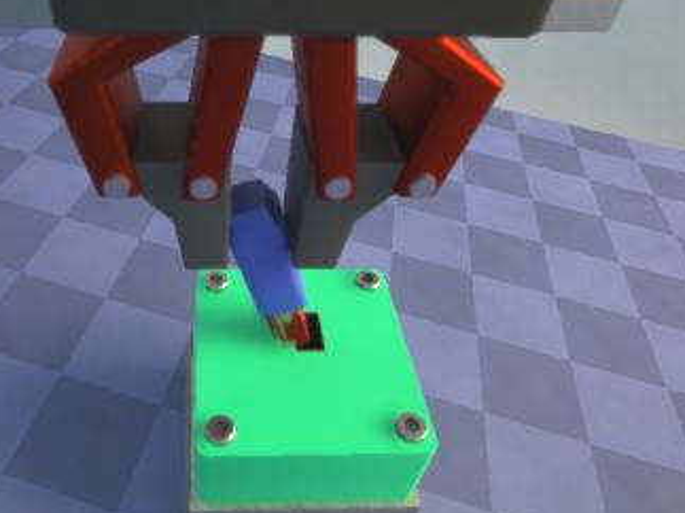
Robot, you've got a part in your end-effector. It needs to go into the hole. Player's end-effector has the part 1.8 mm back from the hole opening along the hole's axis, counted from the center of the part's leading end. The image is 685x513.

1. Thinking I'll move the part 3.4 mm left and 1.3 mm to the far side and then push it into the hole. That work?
Not yet. That move goes the wrong way. Swing the part's tail end 18° right and 5° to the far side, pivoting on its tip. Shift the part 3.4 mm right and 1.3 mm to the far side. Then slide it straight in.
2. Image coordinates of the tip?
x=294, y=328
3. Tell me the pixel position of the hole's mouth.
x=307, y=331
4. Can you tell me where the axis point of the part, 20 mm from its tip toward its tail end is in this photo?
x=276, y=278
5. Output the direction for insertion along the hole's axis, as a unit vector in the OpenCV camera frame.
[-0.02, 0.75, 0.66]
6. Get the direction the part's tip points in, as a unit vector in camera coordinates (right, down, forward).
[0.30, 0.71, 0.63]
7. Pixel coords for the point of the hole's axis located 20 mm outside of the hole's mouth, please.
x=317, y=279
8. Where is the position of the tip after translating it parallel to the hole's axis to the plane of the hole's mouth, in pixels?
x=294, y=332
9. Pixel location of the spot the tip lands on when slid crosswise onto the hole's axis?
x=308, y=327
